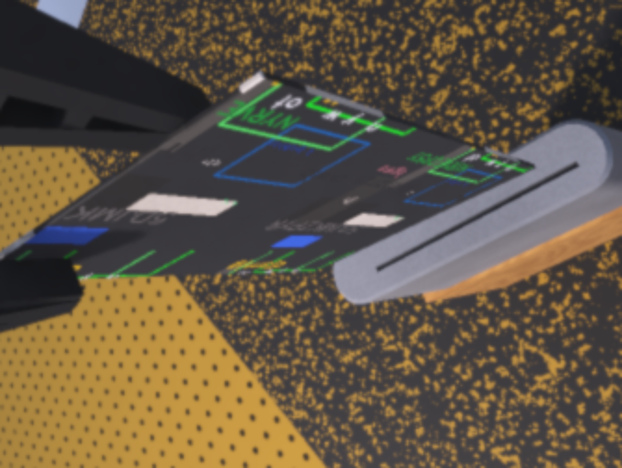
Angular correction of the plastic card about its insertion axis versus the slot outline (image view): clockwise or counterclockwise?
counterclockwise
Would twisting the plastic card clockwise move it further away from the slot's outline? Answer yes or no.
Yes
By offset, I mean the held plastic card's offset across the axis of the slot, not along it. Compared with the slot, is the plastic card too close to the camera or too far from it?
Too far
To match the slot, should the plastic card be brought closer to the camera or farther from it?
Closer
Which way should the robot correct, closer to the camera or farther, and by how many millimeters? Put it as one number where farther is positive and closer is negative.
-3.5 mm
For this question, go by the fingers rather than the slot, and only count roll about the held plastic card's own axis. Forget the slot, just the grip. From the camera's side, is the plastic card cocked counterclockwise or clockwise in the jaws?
clockwise
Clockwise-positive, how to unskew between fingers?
-13°
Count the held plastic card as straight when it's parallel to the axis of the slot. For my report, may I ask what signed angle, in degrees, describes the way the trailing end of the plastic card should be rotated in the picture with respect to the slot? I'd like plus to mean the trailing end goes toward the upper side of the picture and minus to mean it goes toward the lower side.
-3°
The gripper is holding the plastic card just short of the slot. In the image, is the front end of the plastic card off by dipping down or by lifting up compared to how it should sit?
down
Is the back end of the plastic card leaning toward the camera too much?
Yes
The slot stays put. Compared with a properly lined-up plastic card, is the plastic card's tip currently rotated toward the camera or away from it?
The tip is rotated 5° away from the camera.
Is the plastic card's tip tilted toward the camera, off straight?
No.
